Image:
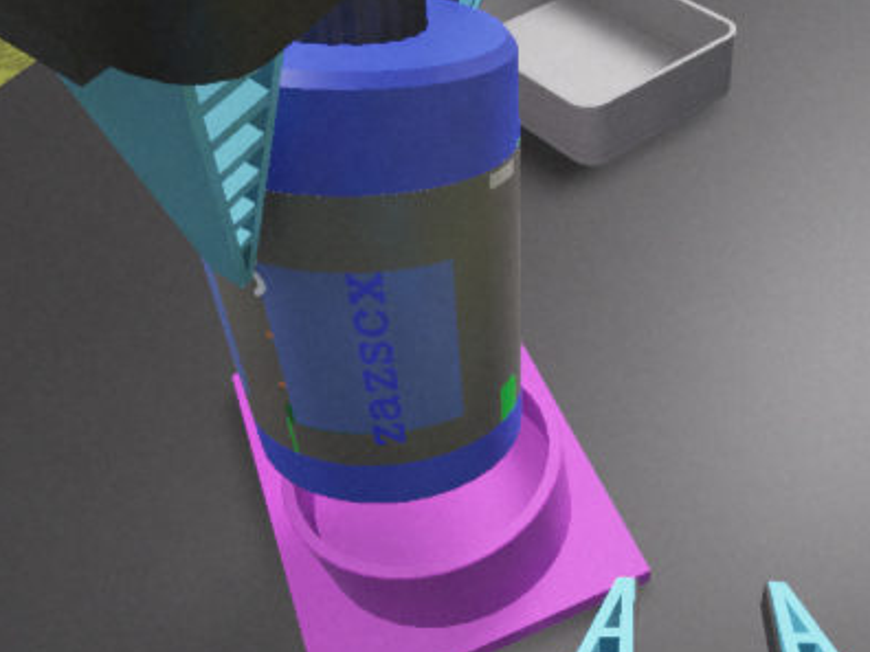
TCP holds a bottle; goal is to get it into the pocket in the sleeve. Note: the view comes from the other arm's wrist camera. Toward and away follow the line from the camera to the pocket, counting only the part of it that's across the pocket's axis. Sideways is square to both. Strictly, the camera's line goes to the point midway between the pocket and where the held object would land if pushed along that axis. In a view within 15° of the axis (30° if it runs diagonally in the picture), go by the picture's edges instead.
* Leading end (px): (396, 423)
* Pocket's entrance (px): (422, 453)
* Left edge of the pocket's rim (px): (297, 503)
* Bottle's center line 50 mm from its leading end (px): (368, 243)
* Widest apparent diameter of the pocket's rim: 261 px
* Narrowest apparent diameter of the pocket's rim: 200 px
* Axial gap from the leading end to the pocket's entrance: 20.2 mm
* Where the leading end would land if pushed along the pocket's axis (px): (416, 466)
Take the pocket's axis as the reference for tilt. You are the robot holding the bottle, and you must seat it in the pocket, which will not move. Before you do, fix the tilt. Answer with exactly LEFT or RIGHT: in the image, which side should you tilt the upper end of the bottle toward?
LEFT
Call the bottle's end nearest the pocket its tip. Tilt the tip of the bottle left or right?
Right
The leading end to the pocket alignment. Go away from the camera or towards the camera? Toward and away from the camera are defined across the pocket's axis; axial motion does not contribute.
Away
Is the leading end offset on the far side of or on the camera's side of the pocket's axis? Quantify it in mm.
Camera's side, 3.6 mm
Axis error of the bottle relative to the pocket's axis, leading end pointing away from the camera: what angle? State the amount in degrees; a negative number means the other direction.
-10
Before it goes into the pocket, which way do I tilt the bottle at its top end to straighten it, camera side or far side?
Camera side
